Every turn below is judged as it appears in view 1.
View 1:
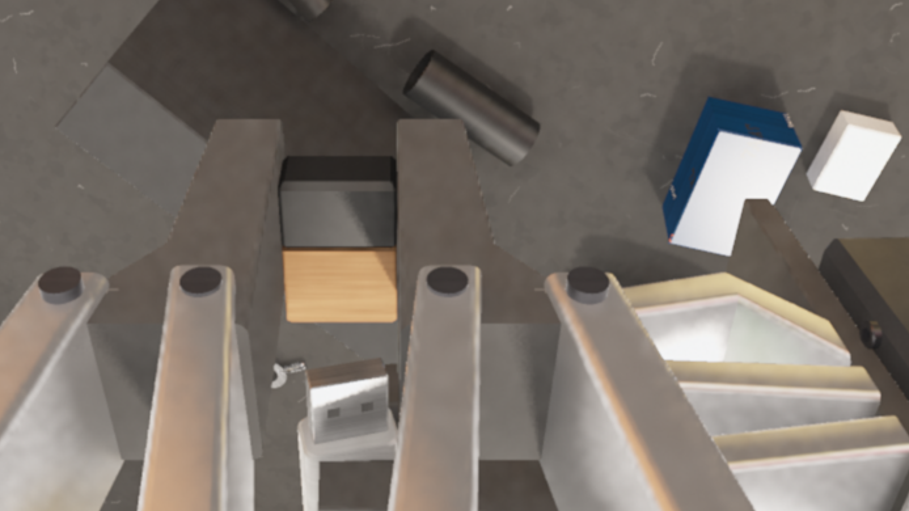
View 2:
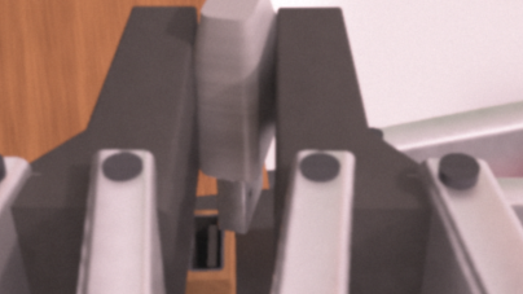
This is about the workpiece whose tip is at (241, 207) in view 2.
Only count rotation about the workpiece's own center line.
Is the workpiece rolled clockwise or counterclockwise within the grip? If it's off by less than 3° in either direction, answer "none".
Counterclockwise
